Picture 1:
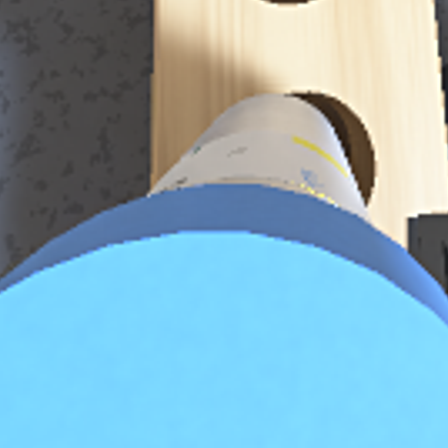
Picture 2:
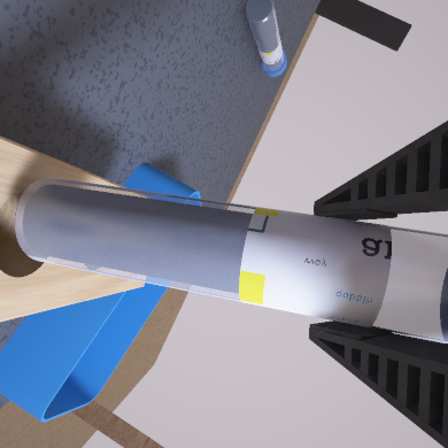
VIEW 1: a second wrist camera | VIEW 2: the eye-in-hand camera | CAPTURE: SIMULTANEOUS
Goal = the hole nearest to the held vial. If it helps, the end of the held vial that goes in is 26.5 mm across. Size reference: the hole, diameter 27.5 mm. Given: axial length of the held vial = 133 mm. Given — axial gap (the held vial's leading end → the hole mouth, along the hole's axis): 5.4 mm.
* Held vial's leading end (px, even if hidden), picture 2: [46, 219]
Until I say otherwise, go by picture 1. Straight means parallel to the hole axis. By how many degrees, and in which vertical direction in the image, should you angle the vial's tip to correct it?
4° down
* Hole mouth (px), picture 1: [301, 171]
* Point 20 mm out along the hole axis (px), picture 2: [84, 246]
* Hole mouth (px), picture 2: [26, 234]
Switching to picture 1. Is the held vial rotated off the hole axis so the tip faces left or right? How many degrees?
Right, 1 degree
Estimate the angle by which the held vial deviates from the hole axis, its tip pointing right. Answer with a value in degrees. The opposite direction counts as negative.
+1
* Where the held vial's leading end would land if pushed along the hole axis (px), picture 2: [31, 216]
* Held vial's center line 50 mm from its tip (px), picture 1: [256, 234]
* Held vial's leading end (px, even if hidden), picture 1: [268, 174]
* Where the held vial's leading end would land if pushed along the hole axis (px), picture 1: [268, 171]
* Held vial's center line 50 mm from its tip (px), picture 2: [196, 245]
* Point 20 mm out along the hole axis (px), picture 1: [304, 181]
